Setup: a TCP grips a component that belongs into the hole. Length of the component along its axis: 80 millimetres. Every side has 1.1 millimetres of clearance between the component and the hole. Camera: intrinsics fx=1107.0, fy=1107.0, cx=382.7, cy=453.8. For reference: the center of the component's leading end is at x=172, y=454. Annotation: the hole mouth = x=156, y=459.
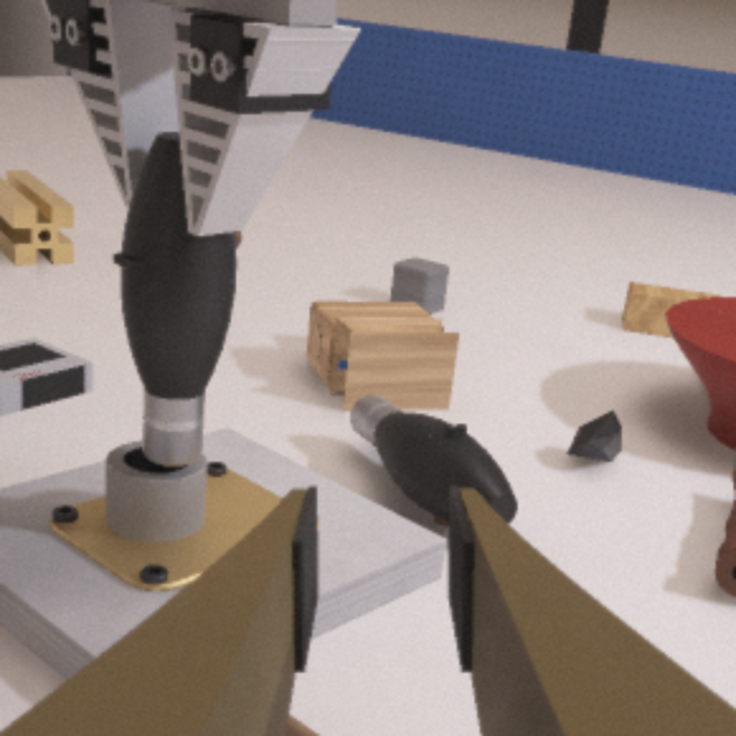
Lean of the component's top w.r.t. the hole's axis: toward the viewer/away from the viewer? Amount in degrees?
0.0°

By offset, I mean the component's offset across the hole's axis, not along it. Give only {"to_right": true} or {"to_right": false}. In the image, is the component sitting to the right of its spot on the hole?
{"to_right": true}

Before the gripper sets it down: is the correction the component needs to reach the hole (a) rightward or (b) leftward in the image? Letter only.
b

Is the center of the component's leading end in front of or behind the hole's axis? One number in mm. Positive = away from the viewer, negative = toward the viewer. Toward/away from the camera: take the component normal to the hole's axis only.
-5.8

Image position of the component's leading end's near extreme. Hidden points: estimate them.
x=172, y=465

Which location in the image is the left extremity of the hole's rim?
x=123, y=458

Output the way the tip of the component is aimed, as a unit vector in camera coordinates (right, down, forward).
[-0.11, 0.91, 0.40]

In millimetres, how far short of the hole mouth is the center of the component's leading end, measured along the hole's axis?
4.0 mm

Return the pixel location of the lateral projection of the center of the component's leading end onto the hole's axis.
x=157, y=445

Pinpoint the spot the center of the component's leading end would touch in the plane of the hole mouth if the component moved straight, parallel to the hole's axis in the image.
x=171, y=468
